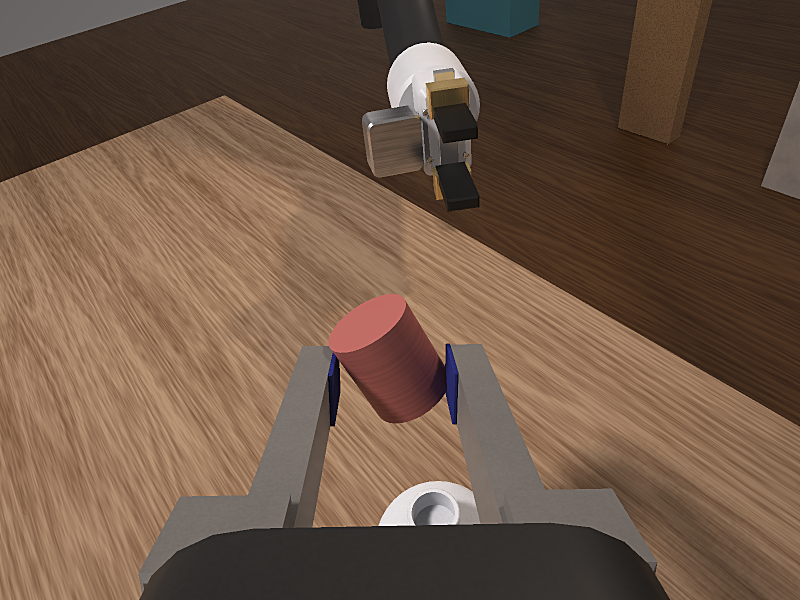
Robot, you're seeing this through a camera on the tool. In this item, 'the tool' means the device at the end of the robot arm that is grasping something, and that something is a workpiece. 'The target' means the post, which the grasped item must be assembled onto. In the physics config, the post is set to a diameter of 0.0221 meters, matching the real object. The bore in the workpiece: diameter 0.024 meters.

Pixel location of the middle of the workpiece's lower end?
(412, 392)

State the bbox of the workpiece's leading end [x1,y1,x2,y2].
[377, 363, 450, 424]

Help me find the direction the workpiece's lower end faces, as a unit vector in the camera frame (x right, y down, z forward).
[0.47, 0.77, 0.44]

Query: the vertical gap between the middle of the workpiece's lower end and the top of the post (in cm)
7.13 cm

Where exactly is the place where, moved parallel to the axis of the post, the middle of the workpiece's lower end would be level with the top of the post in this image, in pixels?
(430, 494)

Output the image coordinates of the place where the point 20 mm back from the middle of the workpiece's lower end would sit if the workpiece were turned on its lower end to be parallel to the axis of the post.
(406, 353)

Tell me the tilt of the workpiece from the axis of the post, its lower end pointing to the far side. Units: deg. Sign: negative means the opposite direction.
-15

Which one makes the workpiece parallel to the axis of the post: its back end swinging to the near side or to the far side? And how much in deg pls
Near side, 15°

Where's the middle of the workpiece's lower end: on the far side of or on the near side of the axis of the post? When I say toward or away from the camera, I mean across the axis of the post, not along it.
Far side

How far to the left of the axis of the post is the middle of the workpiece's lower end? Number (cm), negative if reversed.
0.00
